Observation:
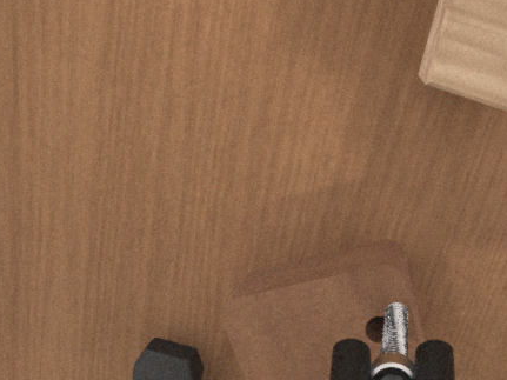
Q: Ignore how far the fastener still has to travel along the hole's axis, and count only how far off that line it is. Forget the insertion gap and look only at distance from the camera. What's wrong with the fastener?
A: Too close to the camera.
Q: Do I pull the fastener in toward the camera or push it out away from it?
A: Push it out away from the camera, 5.0 mm.
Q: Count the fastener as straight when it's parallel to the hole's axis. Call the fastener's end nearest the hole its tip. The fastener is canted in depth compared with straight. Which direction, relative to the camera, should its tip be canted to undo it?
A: Away from the camera
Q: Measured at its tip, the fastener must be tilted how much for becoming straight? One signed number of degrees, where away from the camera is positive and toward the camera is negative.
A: +1.6°
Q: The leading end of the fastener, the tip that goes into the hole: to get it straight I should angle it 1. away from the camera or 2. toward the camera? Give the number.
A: 1
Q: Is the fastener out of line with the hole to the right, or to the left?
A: right
